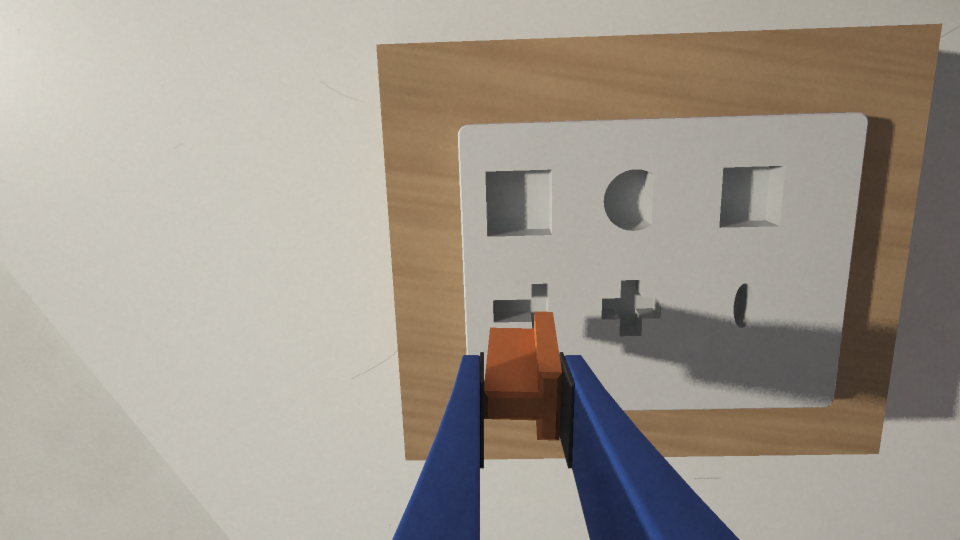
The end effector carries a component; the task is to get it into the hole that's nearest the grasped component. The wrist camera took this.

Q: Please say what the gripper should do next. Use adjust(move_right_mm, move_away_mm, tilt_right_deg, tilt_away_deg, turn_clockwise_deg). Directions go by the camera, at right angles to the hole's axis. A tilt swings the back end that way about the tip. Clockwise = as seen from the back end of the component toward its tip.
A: adjust(0.8, -0.2, 2, -3, -2)

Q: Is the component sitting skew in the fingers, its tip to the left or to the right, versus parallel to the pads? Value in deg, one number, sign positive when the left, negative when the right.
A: -3
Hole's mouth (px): (520, 310)
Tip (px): (520, 338)
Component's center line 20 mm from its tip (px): (521, 378)
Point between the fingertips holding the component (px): (521, 390)
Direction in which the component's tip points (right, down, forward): [0.06, -0.31, 0.95]
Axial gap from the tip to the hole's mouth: 20 mm
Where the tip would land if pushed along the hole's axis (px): (518, 311)
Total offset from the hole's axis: 1 mm
